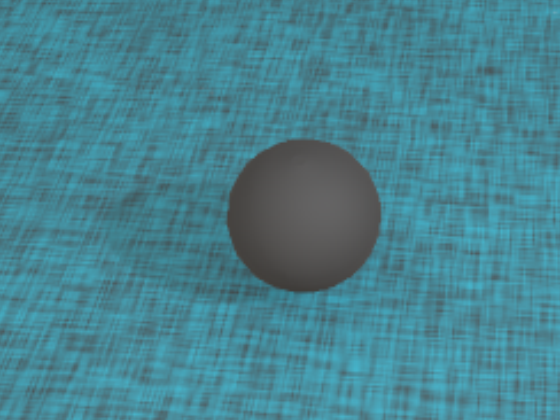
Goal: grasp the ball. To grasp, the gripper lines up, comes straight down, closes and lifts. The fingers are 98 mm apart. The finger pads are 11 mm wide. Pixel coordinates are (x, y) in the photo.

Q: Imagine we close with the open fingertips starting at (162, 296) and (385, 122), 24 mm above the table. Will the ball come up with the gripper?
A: Yes.
